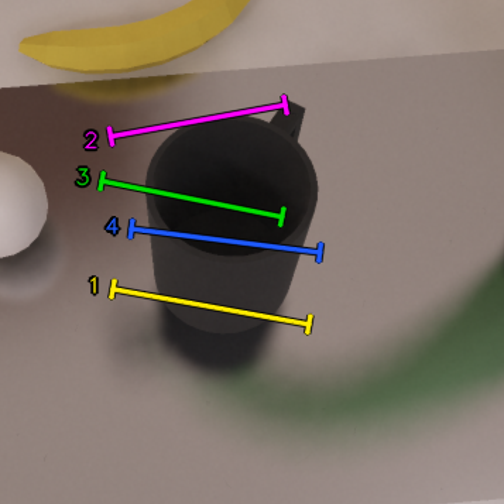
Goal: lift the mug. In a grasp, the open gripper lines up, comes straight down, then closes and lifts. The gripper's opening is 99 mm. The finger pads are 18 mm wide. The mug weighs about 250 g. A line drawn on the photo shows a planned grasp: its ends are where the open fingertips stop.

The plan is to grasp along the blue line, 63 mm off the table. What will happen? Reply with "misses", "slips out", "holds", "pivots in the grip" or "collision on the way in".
holds
